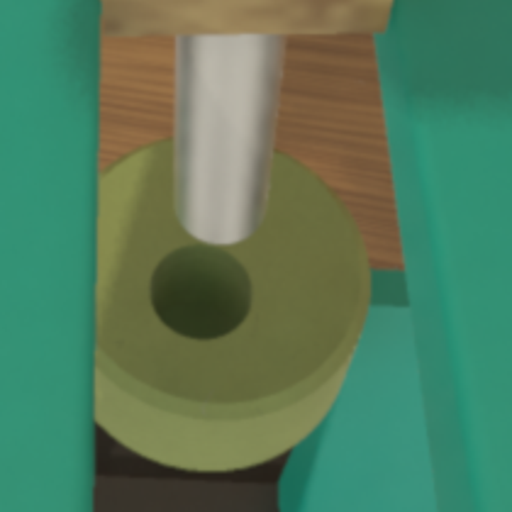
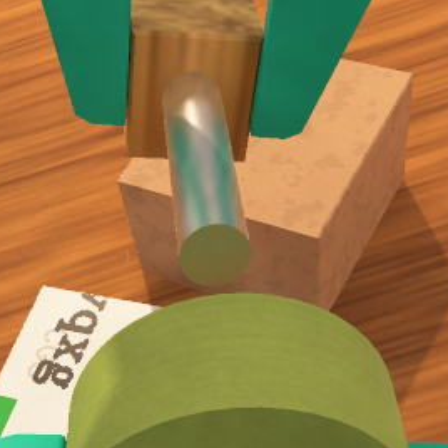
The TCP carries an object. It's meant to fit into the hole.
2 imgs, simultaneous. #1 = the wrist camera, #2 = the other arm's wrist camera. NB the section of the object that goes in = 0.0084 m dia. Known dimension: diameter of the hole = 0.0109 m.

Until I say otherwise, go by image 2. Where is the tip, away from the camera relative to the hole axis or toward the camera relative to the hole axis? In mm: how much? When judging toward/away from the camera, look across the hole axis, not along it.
Toward, 1 mm
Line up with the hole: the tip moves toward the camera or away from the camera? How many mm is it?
Away, 1 mm
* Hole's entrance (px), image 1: (201, 290)
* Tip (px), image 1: (220, 202)
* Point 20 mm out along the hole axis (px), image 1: (214, 195)
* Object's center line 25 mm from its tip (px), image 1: (230, 38)
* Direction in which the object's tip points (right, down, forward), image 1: [0.03, 0.62, 0.78]
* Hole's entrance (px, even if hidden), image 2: (219, 392)
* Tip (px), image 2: (215, 256)
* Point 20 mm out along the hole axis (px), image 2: (211, 274)
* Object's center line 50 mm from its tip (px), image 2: (185, 60)
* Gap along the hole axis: 21 mm
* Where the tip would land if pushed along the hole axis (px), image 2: (224, 381)
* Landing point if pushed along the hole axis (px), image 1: (204, 304)
